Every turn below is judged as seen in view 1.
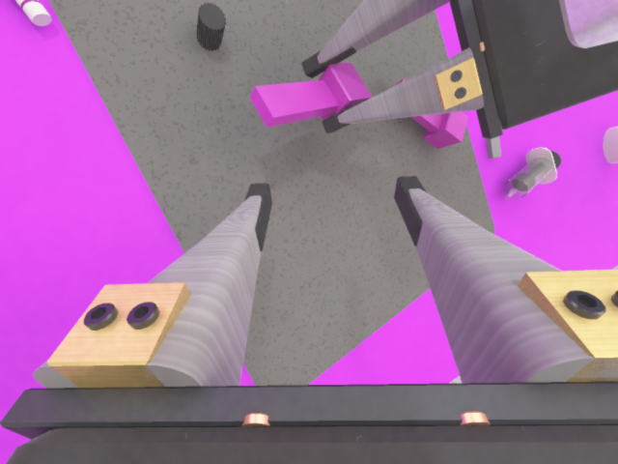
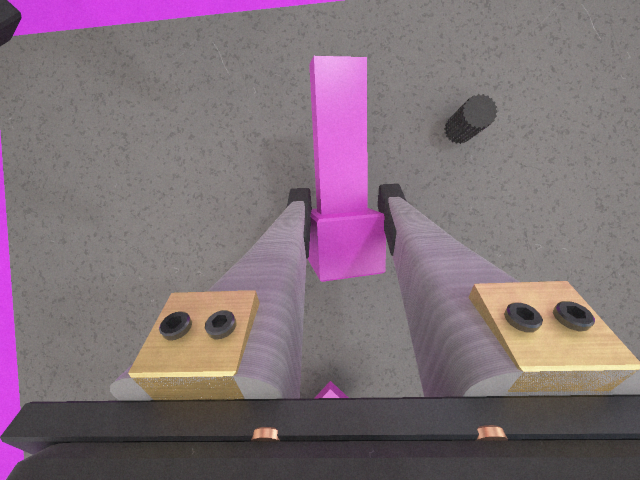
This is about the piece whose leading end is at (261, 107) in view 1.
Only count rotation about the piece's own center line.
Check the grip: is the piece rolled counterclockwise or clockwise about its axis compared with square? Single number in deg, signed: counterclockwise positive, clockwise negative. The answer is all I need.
+15
